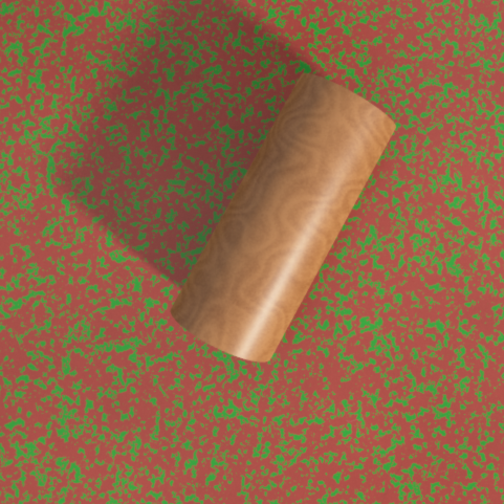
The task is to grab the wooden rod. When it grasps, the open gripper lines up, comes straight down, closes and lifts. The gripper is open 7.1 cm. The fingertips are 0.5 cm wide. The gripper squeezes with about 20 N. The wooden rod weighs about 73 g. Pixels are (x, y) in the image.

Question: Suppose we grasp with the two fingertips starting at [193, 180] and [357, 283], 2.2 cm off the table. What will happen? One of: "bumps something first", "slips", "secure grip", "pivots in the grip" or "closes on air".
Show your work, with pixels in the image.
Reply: Way in: clear.
The fingers overlap it by 1.8 cm from their tips.
Width at the pads: 3.9 cm
Once gripped, the pads press on it about 5° from head-on.
Weight: about 73 g
Center of mass: [286, 215], 0.7 cm horizontally from the middle of where it's gripped
The pads can hold that.
Answer: secure grip
